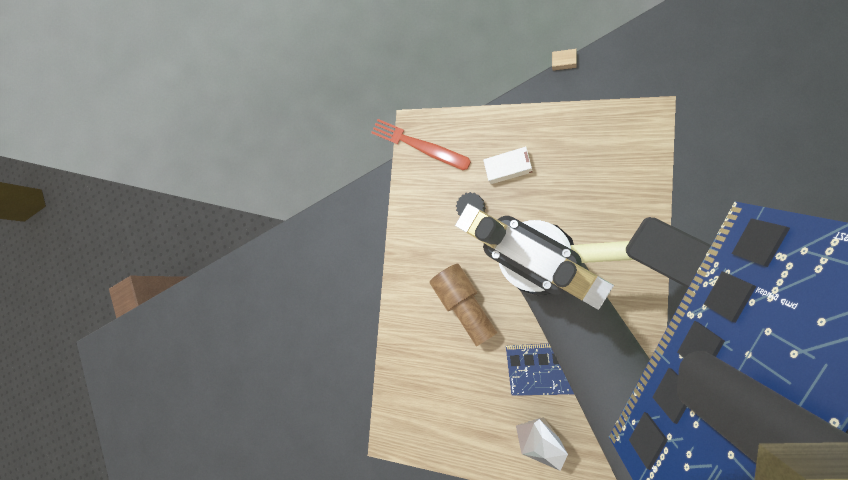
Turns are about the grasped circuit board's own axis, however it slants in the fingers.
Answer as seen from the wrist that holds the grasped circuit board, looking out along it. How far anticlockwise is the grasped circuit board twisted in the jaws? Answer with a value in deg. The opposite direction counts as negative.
-20

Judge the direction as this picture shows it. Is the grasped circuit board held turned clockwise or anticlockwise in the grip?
clockwise
